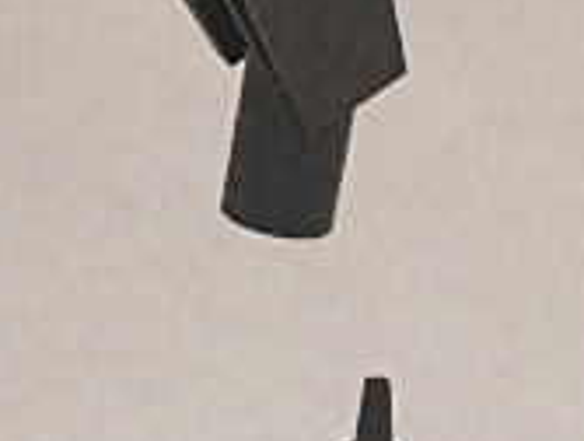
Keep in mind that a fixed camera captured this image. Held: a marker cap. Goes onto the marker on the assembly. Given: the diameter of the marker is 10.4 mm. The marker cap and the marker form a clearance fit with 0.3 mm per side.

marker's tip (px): (377, 382)
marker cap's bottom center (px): (276, 220)
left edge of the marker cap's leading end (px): (219, 209)
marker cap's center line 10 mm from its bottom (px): (290, 143)
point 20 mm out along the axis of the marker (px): (387, 230)
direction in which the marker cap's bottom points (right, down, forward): [-0.23, 0.88, 0.43]
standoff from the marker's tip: 4.6 mm
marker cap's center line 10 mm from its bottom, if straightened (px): (279, 147)
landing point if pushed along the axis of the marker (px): (274, 252)
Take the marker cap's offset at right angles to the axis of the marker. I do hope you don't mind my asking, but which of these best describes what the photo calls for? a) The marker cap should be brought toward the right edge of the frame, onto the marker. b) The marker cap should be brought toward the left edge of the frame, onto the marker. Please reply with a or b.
a
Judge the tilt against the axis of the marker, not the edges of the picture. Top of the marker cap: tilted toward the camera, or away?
Away
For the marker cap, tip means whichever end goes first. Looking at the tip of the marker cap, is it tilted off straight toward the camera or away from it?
Toward
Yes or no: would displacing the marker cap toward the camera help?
Yes
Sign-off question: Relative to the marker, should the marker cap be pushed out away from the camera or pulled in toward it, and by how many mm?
In toward the camera, 30.3 mm
